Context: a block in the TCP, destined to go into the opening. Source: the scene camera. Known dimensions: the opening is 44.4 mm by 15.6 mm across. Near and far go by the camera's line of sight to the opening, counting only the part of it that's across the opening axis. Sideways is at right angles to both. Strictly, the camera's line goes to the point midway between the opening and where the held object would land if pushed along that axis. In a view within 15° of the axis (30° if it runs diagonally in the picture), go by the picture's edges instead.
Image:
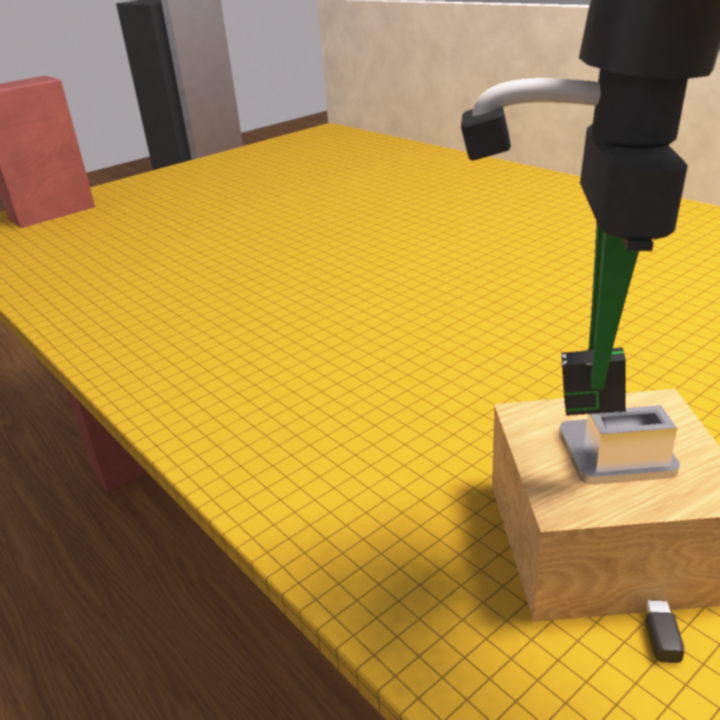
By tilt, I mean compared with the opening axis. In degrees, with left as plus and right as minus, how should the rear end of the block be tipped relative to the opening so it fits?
-5°
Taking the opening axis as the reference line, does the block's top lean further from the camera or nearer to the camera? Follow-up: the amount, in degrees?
Nearer, 10°
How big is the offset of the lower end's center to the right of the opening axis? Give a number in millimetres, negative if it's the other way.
-29
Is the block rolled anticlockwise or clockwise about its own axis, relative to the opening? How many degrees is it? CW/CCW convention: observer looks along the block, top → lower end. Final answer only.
Clockwise, 11°
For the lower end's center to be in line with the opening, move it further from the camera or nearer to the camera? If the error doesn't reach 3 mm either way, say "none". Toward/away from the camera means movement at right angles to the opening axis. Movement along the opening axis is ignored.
Further
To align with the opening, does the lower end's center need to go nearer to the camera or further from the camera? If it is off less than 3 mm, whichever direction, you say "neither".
Further
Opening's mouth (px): (631,418)
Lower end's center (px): (594,407)
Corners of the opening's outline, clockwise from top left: (601,415), (655,410), (663,422), (607,427)
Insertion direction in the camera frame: [0.07, 0.85, 0.51]
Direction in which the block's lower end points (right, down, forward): [0.22, 0.77, 0.60]
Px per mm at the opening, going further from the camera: 0.7
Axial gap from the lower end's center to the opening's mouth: 26 mm
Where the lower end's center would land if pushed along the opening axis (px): (591,434)
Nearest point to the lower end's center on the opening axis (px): (635,392)
